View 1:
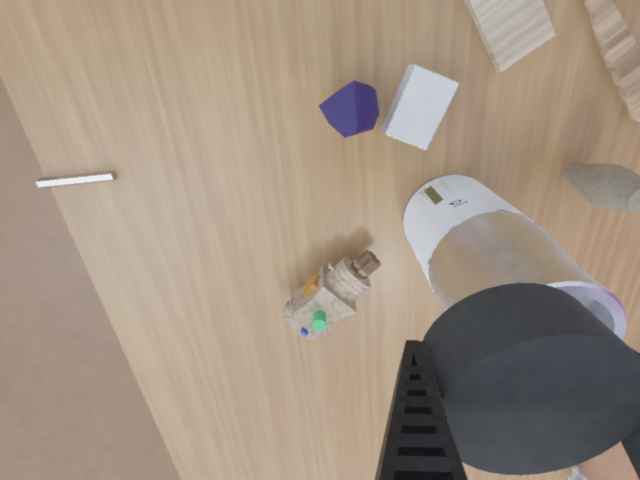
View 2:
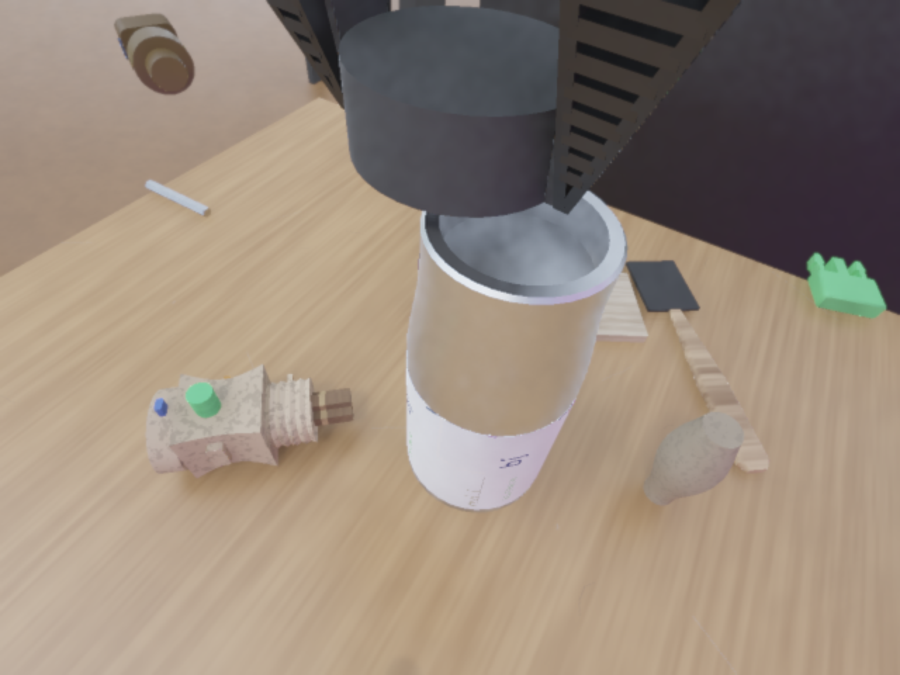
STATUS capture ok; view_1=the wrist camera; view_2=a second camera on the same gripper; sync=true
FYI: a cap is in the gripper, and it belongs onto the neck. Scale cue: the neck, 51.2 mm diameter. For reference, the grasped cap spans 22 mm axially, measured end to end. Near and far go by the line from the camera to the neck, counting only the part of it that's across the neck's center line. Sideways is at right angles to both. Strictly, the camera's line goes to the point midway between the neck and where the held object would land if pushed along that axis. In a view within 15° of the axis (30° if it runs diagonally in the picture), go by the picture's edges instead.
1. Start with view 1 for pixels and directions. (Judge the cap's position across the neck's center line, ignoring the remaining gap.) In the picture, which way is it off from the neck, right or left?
left
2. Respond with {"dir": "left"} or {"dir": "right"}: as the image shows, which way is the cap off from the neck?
{"dir": "left"}
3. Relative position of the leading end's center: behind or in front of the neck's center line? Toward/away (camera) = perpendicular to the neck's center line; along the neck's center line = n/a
In front
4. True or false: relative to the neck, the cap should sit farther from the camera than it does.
True
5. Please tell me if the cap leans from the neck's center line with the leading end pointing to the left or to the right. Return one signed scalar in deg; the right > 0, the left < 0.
0
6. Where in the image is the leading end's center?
(502, 353)
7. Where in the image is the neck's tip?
(551, 343)
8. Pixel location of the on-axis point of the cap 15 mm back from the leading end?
(526, 391)
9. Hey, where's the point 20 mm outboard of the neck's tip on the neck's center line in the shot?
(590, 389)
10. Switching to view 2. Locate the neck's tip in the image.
(524, 224)
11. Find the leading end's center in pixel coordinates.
(461, 149)
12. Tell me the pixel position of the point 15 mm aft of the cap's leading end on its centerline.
(467, 87)
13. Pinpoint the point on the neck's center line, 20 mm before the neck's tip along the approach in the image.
(541, 149)
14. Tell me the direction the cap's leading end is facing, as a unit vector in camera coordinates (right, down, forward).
[-0.06, 0.62, 0.78]
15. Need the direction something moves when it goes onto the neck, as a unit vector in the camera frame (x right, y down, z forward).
[-0.06, 0.62, 0.78]
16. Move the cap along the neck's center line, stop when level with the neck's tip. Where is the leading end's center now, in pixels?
(458, 182)
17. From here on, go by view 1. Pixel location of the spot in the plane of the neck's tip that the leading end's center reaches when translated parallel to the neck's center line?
(490, 333)
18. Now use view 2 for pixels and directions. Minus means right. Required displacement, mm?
-18 mm
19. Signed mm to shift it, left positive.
-18 mm
